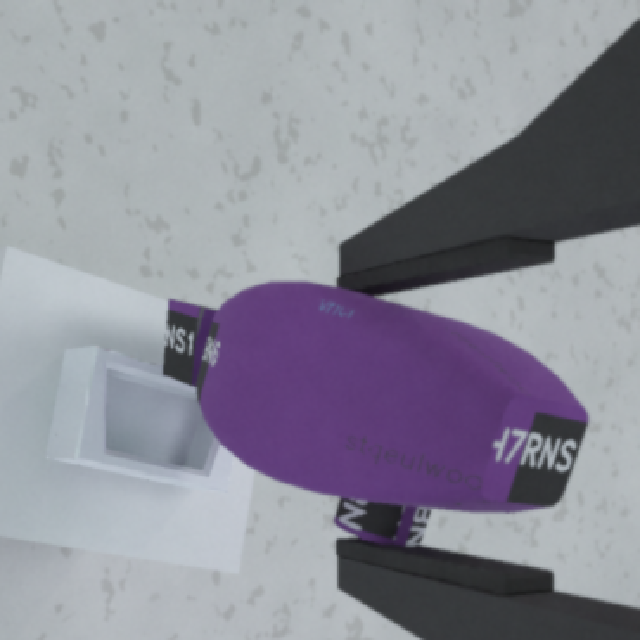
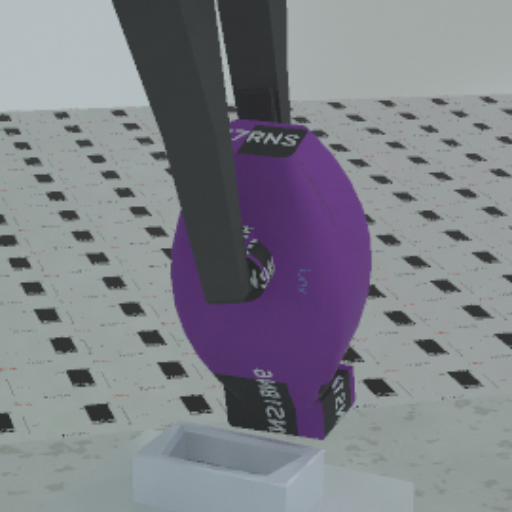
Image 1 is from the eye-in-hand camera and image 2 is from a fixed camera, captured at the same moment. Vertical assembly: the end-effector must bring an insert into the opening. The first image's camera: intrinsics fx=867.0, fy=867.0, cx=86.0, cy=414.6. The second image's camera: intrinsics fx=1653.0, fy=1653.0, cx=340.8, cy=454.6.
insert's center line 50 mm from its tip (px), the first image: (444, 422)
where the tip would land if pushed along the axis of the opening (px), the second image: (286, 429)
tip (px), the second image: (286, 415)
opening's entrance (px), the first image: (165, 422)
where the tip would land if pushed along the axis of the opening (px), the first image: (204, 348)
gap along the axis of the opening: 3.2 mm
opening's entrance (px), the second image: (229, 450)
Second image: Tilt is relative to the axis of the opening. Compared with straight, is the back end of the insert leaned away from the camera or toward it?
Toward the camera
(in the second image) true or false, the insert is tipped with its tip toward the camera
false
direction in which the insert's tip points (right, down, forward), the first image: [-0.45, -0.26, 0.85]
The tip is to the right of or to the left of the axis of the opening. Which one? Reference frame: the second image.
right
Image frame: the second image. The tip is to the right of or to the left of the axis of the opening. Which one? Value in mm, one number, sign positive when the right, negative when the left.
+11.3
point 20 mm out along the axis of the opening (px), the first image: (241, 422)
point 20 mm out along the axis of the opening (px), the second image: (230, 356)
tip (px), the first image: (216, 346)
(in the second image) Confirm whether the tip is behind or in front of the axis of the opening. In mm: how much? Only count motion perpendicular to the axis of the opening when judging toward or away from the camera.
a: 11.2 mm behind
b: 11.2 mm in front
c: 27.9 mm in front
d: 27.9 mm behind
a
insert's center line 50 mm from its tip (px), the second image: (266, 201)
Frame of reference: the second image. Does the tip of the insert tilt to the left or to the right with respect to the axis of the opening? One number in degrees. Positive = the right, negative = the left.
+6
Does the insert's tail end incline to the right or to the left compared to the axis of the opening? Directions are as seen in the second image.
left
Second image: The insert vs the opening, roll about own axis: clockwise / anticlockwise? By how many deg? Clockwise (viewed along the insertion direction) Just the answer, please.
anticlockwise, 5°
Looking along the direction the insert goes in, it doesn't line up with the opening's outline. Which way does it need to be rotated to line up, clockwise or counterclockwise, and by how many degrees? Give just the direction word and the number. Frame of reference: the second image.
clockwise 5
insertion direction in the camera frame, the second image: [-0.04, 0.91, 0.41]
